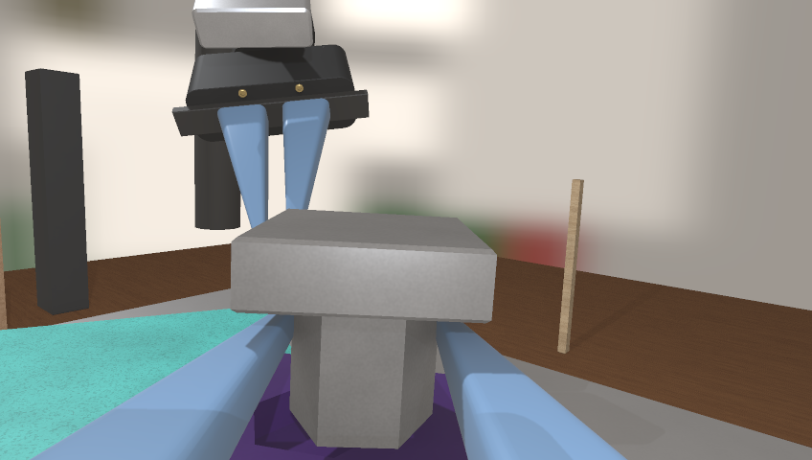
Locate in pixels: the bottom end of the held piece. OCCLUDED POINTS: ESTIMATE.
(361, 411)
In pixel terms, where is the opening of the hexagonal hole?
(321, 414)
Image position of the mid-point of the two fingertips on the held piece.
(366, 319)
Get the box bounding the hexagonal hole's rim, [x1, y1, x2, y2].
[253, 383, 390, 456]
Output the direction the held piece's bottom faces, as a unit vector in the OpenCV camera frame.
[-0.06, 0.99, 0.13]
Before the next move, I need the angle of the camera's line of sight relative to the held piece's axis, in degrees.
61
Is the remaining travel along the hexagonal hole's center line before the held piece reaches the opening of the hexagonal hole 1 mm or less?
Yes
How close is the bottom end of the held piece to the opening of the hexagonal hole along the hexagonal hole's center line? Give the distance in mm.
0.5 mm
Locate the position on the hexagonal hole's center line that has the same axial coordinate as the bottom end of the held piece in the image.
(321, 413)
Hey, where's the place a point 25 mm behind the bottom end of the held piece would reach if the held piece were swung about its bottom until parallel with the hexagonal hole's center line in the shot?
(364, 327)
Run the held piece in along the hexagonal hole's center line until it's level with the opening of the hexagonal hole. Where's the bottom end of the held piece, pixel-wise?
(361, 413)
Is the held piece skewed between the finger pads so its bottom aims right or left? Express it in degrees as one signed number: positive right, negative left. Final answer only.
-1
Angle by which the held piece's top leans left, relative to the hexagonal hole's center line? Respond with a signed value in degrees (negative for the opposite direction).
-1
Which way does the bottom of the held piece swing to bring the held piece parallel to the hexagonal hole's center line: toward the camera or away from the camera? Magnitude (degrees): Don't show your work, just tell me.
0°
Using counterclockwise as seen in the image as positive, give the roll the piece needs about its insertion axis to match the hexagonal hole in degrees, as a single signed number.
-14
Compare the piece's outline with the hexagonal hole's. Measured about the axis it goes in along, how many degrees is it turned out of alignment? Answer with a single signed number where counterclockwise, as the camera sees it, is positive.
+14 degrees
